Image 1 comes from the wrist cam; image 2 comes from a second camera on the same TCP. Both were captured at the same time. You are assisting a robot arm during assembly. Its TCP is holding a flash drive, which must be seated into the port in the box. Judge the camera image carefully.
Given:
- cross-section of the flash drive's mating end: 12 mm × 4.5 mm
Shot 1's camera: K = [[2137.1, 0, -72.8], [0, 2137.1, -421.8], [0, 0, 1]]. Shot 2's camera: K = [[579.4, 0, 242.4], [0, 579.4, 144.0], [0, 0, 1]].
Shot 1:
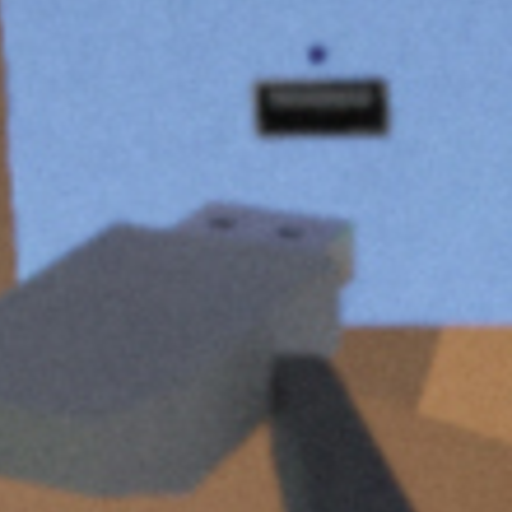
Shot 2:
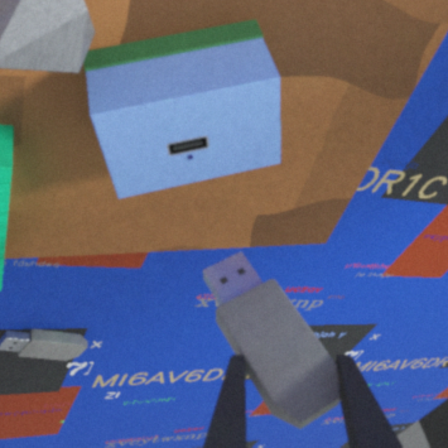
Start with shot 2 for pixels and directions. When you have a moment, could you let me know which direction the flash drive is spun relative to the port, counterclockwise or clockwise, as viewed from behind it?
Clockwise

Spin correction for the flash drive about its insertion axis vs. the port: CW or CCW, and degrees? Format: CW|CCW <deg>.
CCW 4

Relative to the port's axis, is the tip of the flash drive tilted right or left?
Left

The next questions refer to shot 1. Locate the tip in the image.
x=282, y=238

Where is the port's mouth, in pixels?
x=320, y=108

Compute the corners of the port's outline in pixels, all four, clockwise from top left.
x=254, y=83, x=384, y=81, x=387, y=133, x=258, y=134

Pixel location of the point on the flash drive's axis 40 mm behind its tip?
x=55, y=415

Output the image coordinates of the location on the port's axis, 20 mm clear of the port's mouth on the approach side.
x=312, y=158

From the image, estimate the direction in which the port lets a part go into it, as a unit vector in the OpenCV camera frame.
[0.22, 0.02, 0.98]

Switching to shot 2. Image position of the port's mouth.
x=188, y=145

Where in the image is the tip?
x=222, y=264

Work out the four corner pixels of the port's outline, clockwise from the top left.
x=168, y=144, x=206, y=136, x=207, y=147, x=170, y=155

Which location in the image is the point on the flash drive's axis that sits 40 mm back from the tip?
x=307, y=393

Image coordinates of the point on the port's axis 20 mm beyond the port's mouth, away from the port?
x=199, y=192

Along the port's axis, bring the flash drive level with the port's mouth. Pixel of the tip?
x=192, y=145

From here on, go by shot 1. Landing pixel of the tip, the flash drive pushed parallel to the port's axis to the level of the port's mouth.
x=307, y=106

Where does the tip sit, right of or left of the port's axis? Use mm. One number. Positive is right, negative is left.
-1.2

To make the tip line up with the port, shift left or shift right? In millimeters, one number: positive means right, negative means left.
+1.2
